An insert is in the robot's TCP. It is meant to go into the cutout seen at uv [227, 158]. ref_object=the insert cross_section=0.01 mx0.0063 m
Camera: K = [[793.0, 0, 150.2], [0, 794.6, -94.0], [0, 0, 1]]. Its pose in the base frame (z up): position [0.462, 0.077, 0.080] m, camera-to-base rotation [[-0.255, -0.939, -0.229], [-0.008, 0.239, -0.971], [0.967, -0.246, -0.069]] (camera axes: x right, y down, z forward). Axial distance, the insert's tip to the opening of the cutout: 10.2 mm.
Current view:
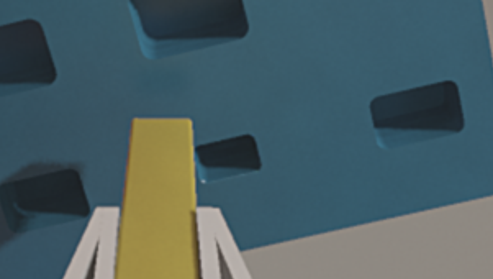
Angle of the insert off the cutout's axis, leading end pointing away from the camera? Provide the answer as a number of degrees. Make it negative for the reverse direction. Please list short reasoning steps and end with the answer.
If it were straight, the insert would be seen about 30° from end-on
It's seen about 27° from end-on
Its tail end leans 30 - 27 = 3° closer to the camera, so its leading end points farther from the camera
So: 3
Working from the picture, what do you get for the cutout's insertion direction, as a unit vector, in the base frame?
[0.00, -1.00, 0.00]
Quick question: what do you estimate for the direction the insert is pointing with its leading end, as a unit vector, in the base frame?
[-0.06, -1.00, 0.00]
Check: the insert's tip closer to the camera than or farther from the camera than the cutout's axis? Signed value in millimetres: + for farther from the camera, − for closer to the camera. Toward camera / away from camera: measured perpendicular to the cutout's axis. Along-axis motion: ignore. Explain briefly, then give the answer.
Leading end at (161, 135), cutout at (227, 158)
Gap along the axis ≈ 10.2 mm
Pushed straight in, it lands at (161, 106)
Its miss has a component of 57.9 px closer to the camera
Scale that way ≈ 5.01 px/mm
Offset = 57.9 / 5.01 = 11.6 mm
So: -11.6
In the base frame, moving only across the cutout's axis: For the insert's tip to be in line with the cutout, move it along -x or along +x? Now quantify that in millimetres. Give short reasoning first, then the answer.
Move right ≈ 11.0 mm, along [-0.16, 0.00, 0.99]
Move farther from the camera ≈ 11.5 mm, along [-0.99, 0.00, -0.16]
x: 11.0 × -0.16 + 11.5 × -0.99 = -13.1 mm
So: -x, 13.1 mm
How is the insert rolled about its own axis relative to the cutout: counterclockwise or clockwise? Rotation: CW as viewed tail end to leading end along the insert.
clockwise
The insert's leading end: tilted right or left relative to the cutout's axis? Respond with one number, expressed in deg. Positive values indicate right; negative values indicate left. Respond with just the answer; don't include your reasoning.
1
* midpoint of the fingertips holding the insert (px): (157, 236)
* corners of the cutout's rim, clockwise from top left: (191, 147), (253, 133), (262, 170), (202, 183)
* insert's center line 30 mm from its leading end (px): (158, 244)
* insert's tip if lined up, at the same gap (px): (232, 192)
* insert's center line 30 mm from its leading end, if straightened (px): (162, 256)
